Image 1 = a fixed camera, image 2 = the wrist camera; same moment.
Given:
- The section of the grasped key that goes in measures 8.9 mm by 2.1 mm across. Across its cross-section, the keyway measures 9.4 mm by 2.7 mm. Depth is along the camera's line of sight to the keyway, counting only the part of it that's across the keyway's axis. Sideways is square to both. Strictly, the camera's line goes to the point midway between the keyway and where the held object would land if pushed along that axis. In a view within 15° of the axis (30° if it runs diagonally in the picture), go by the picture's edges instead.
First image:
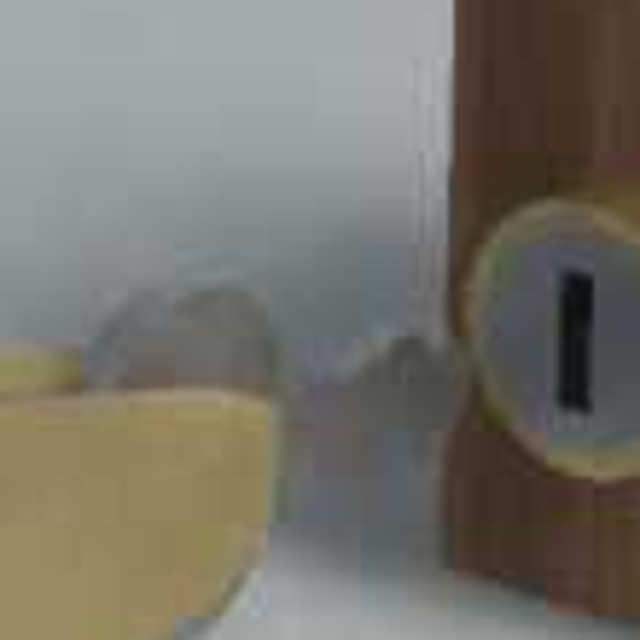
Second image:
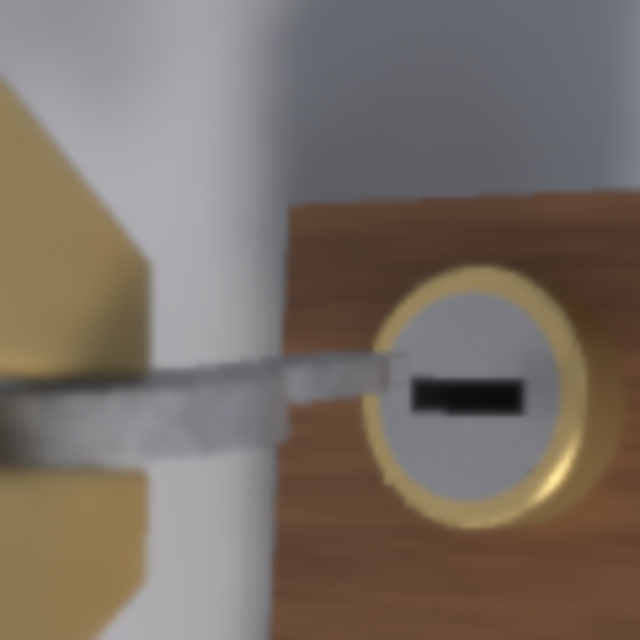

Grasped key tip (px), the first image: (456, 374)
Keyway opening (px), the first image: (575, 341)
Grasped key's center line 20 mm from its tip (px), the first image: (300, 423)
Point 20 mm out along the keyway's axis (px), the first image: (392, 417)
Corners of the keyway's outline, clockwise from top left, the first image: (561, 267), (593, 276), (589, 415), (556, 406)
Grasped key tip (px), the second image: (384, 366)
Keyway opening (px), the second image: (467, 396)
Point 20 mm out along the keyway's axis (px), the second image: (303, 380)
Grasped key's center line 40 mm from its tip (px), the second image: (10, 419)
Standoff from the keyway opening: 11.3 mm
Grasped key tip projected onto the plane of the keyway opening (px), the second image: (471, 377)
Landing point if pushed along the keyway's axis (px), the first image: (558, 332)
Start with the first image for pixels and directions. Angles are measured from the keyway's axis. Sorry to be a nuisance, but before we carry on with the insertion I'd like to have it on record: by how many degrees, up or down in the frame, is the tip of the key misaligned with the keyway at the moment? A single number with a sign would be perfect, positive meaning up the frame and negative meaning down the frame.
-2°
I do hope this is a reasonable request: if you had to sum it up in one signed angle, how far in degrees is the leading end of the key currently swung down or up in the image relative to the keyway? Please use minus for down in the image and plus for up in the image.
-2°
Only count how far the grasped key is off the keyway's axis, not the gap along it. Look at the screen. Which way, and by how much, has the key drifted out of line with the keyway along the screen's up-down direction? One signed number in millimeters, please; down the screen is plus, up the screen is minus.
-0.9 mm
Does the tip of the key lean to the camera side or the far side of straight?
It leans to the far side, by 10°.
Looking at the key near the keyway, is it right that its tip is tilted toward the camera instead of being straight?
No
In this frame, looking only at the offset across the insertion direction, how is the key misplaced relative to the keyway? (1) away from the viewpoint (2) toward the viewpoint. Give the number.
1
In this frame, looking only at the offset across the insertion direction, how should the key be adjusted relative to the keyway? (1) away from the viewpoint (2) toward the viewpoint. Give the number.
2
